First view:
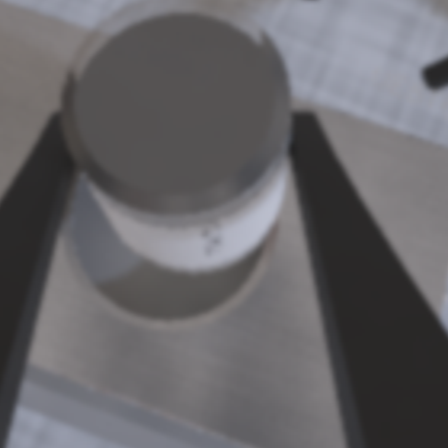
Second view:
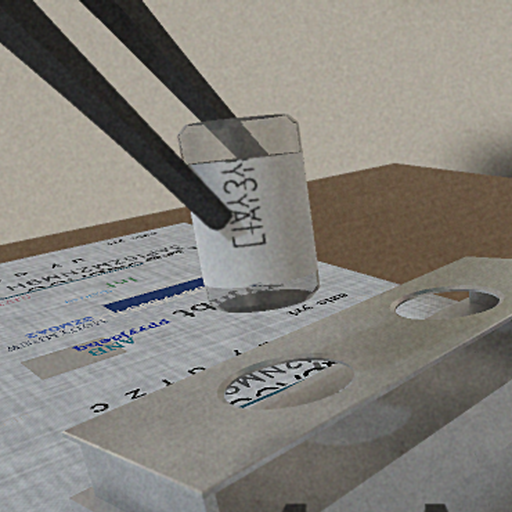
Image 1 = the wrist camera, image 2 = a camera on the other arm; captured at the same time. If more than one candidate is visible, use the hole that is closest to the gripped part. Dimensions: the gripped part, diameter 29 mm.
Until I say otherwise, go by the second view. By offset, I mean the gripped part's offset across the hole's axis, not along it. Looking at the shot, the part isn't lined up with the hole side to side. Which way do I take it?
Right
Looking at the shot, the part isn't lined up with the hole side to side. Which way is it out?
Left
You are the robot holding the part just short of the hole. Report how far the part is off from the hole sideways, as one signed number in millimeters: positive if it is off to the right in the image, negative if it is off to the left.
-2.3 mm
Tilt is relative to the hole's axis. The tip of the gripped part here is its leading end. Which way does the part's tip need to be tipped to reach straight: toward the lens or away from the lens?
Away from the lens, by 3°.
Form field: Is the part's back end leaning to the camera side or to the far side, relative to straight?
The back end leans 3° to the far side.
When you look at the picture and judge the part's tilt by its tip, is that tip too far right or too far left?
The tip is too far left.
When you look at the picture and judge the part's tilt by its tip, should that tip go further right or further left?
The tip should go further right.
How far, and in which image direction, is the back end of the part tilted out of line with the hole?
2° to the right
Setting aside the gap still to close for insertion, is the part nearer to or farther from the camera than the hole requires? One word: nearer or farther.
nearer
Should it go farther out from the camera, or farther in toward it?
Farther out from the camera, 3.9 mm.
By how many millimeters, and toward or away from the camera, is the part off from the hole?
3.9 mm toward the camera.
